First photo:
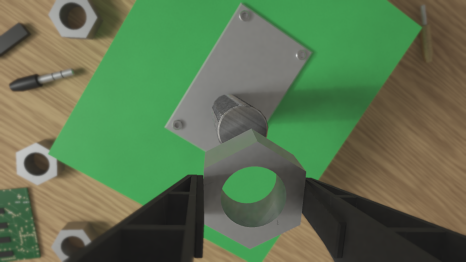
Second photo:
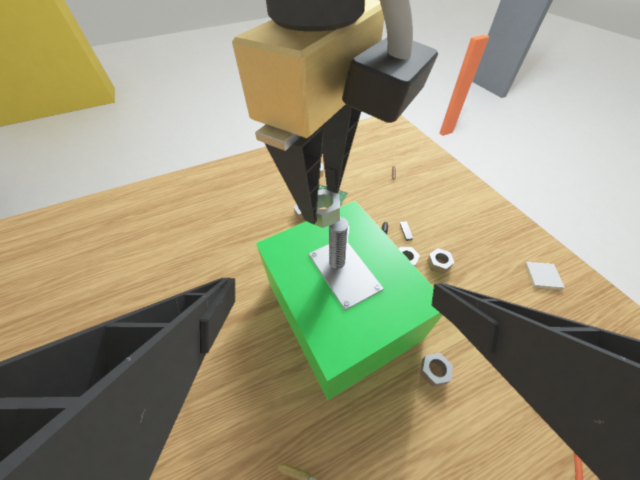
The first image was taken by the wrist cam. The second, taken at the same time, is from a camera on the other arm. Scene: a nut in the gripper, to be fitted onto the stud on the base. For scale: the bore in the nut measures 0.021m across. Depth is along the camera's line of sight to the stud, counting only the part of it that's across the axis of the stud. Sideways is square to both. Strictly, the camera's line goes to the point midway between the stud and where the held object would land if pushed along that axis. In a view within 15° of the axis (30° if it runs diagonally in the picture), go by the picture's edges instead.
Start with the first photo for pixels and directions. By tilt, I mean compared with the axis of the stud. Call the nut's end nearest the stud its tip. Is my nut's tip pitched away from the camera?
No.
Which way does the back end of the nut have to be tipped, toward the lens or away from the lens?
Toward the lens
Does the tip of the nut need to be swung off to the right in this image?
No.
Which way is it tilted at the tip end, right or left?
right
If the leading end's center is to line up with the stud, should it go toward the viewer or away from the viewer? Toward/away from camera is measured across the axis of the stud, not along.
Toward
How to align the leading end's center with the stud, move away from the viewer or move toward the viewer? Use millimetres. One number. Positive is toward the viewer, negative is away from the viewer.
15
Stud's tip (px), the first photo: (243, 131)
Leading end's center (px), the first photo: (248, 177)
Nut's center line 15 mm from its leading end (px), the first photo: (252, 194)
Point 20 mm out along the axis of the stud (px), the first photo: (251, 142)
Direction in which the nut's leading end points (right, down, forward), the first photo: [-0.05, -0.24, 0.97]
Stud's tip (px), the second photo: (338, 223)
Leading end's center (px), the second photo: (323, 214)
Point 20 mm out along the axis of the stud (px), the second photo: (339, 209)
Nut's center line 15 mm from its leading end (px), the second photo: (322, 203)
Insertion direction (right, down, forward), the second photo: [0.03, 0.61, 0.79]
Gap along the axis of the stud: 6 mm
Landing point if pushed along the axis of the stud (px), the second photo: (323, 218)
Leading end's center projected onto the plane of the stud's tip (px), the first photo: (245, 172)
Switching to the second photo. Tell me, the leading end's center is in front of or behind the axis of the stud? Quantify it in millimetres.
Behind, 6 mm
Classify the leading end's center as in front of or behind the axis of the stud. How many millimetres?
Behind, 6 mm
